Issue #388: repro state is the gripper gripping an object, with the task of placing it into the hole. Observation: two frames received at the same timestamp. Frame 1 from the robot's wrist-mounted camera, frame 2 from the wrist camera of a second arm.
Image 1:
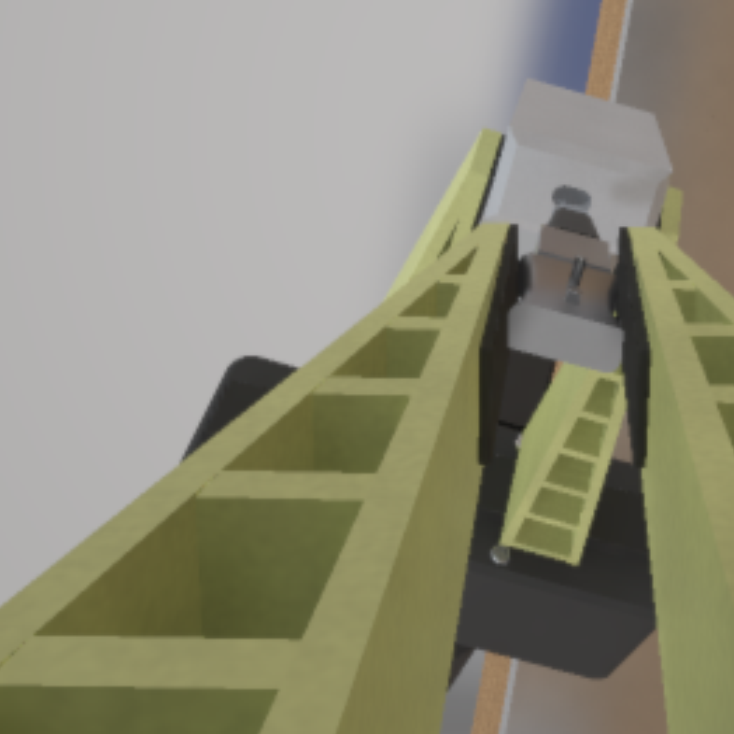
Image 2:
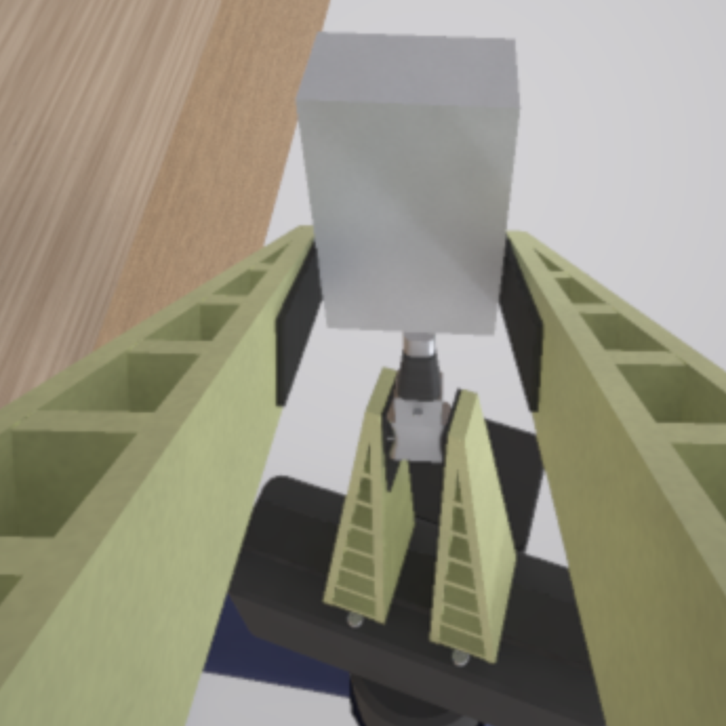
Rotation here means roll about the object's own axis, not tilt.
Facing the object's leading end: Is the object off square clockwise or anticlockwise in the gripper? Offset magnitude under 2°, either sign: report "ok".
Anticlockwise
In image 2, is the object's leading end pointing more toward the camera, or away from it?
Toward
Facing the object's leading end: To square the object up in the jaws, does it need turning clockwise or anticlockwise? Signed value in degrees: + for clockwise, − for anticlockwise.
14.2
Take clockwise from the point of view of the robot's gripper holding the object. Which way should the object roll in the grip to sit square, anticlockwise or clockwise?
Anticlockwise
